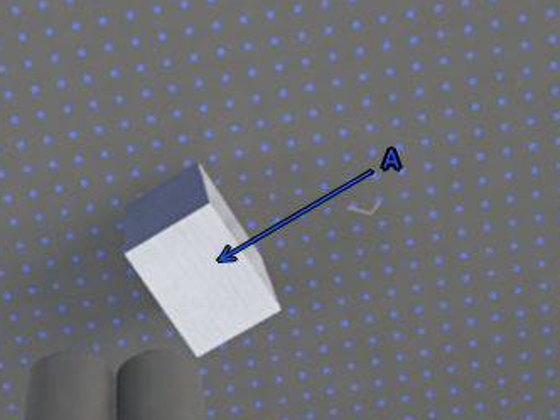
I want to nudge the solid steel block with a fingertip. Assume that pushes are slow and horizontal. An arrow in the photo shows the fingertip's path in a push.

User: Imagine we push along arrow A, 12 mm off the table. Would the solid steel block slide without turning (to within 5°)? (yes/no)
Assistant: no
